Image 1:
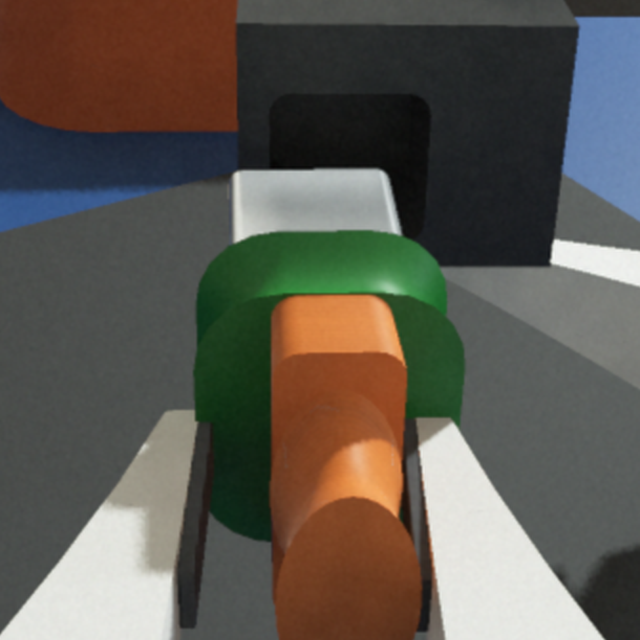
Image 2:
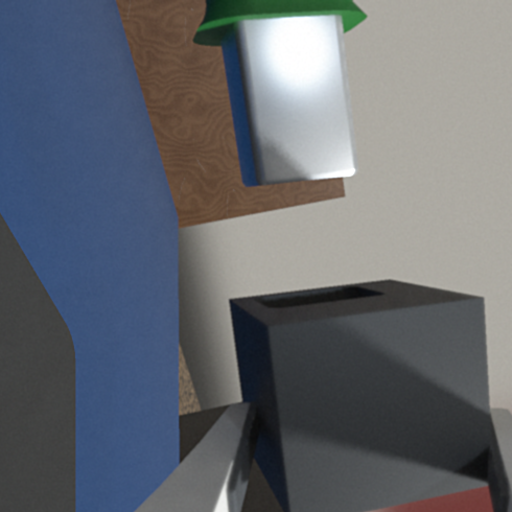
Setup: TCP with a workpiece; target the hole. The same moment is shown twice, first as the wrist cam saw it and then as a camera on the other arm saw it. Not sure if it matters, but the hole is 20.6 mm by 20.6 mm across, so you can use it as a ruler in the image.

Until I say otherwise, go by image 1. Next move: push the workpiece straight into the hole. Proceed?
Not yet. Swing the workpiece's back end 2 degrees closer to the camera, pivoting on its tip. Shift the workpiece 6 mm right. Then guide it straight in.
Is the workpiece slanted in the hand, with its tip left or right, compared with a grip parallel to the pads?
left
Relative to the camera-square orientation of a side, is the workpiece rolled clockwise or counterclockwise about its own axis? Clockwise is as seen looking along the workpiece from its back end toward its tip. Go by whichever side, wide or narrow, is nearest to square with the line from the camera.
clockwise
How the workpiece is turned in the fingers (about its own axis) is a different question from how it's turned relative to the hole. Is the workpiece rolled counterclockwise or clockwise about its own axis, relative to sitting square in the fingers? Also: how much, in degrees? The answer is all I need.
0 degrees
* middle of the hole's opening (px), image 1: (348, 170)
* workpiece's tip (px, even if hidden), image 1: (307, 237)
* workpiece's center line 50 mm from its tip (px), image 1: (338, 518)
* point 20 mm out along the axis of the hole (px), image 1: (355, 238)
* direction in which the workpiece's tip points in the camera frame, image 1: [-0.05, -0.55, 0.84]
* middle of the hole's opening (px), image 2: (316, 296)
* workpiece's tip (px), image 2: (298, 181)
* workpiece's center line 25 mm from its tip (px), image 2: (278, 30)
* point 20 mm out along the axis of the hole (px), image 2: (304, 181)
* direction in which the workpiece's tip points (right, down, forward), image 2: [0.11, 0.96, 0.27]
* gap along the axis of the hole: 20 mm
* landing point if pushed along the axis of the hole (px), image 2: (310, 293)
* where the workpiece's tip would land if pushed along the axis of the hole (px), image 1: (305, 168)
